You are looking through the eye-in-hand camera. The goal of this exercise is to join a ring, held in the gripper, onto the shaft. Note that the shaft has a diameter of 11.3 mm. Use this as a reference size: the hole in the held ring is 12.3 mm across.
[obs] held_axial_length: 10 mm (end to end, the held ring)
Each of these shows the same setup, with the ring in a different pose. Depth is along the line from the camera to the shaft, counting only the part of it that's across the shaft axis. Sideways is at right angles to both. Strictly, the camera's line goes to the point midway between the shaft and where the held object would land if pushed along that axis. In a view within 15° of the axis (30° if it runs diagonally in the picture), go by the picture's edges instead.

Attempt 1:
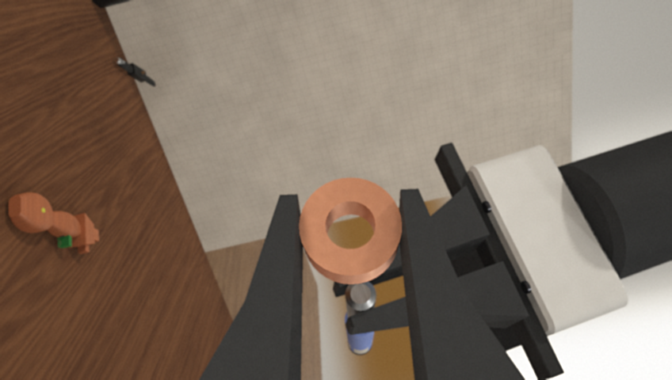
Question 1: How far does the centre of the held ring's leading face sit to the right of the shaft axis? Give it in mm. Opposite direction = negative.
-3
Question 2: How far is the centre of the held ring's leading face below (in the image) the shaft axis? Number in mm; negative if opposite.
-3
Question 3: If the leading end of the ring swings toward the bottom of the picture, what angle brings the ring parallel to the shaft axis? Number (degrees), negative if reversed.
0
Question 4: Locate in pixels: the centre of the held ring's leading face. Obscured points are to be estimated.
(350, 236)
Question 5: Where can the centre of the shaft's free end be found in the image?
(360, 293)

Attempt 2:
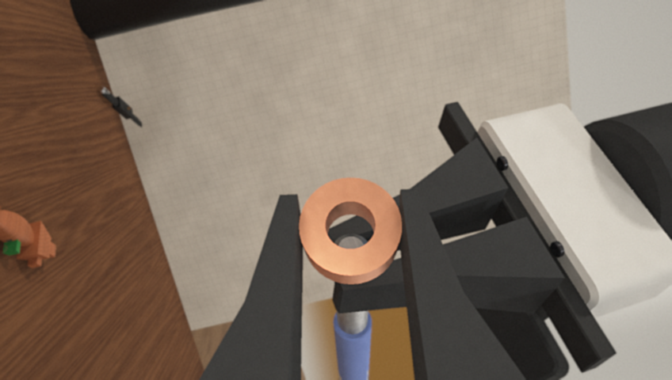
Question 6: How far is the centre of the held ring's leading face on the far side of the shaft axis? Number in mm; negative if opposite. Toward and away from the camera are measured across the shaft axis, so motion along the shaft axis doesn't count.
-4
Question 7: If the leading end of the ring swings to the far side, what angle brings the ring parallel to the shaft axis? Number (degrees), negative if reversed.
-11
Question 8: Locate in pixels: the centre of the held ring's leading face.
(350, 236)
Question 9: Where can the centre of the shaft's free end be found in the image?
(351, 247)

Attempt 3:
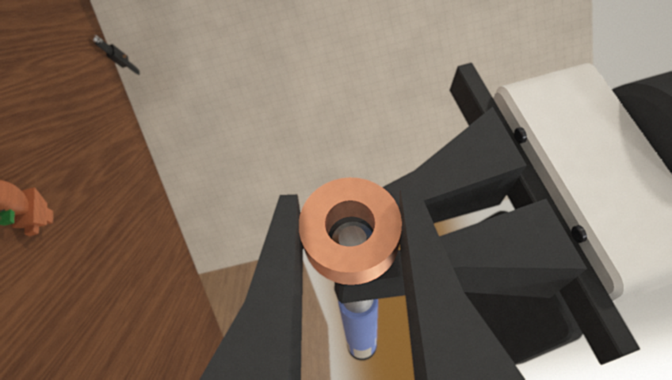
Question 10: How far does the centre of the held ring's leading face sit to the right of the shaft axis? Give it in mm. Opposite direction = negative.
0
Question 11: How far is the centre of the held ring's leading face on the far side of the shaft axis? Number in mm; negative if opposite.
0
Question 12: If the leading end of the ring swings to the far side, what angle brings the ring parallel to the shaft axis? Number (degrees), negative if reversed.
1
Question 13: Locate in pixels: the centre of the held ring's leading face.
(351, 238)
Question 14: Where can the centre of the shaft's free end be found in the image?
(352, 238)

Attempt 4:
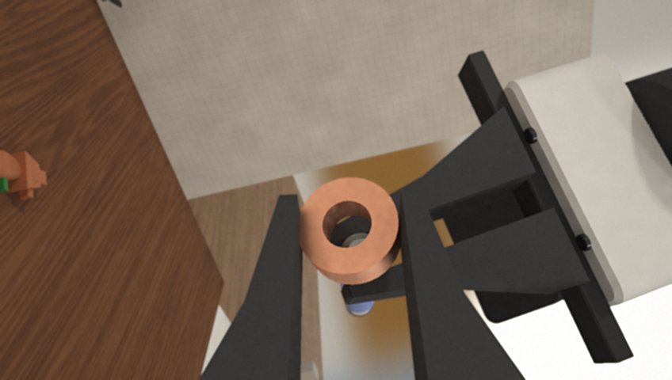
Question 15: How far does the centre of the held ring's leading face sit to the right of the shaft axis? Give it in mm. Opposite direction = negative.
-2
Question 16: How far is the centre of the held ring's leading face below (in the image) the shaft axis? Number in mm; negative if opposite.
-3
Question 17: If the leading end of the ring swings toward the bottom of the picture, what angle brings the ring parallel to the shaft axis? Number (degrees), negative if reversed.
-8
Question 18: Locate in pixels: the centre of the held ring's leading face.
(353, 237)
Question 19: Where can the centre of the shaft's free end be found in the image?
(361, 252)

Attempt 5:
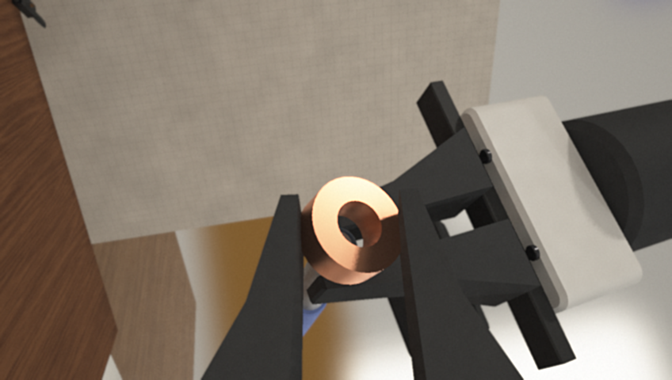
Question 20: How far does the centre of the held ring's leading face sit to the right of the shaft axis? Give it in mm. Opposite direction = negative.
0
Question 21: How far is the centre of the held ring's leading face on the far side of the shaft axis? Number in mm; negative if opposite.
0
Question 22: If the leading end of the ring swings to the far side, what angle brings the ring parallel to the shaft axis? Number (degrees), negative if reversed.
10
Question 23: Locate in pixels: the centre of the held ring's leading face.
(342, 237)
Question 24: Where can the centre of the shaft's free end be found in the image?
(338, 244)

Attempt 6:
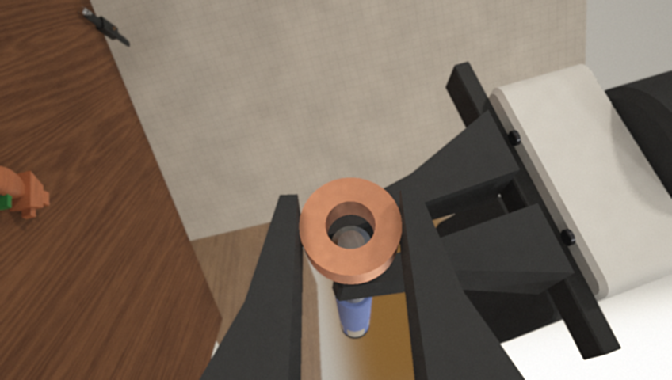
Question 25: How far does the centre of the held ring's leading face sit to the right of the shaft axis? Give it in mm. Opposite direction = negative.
0
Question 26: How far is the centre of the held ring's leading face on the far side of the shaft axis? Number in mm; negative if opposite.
0
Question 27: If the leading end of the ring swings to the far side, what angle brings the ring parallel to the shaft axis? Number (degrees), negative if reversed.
0
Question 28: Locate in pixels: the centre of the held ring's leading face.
(350, 236)
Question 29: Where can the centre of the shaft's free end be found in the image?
(351, 243)

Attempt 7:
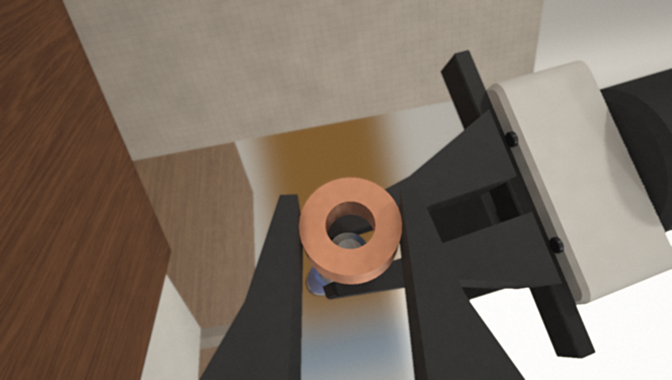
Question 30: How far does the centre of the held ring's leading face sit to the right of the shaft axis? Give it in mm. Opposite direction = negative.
0
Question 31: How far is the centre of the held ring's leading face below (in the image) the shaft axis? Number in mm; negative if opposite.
-4
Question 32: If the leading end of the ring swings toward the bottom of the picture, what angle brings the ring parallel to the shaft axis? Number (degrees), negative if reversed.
-9
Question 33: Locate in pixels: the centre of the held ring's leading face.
(350, 236)
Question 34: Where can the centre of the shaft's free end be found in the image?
(349, 252)

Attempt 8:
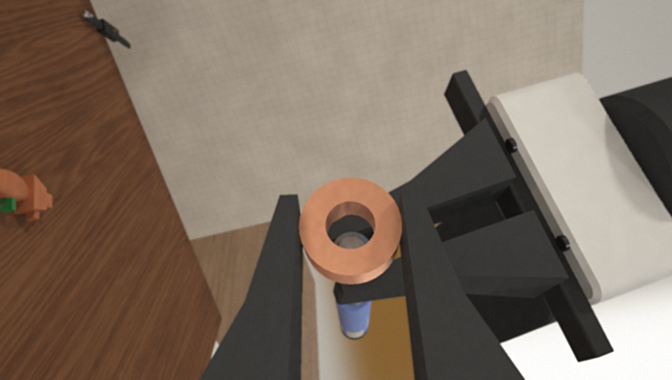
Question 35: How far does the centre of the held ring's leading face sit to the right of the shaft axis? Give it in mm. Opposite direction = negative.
0
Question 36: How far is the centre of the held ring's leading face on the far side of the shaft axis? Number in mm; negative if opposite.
0
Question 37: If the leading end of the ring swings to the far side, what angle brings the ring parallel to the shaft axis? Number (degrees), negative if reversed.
0
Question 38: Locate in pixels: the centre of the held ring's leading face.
(350, 236)
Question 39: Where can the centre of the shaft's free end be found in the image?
(351, 249)
